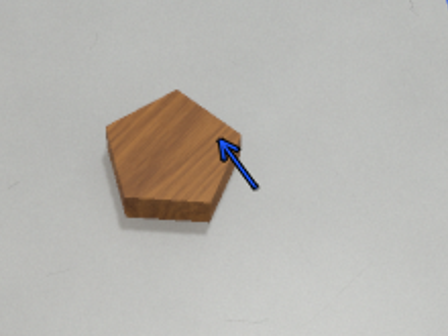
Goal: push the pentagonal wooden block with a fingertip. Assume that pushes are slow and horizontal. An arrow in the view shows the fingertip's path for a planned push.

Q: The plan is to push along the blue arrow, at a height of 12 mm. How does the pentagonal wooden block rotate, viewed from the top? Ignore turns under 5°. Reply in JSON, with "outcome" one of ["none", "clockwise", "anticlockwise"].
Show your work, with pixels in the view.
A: The push goes from (255, 187) to (220, 141).
In the view, it goes mostly up.
The center of mass is at (171, 159).
The push's line passes right of the center of mass.
Pushing up, right of the center of mass, turns it counterclockwise.
Answer: {"outcome": "anticlockwise"}
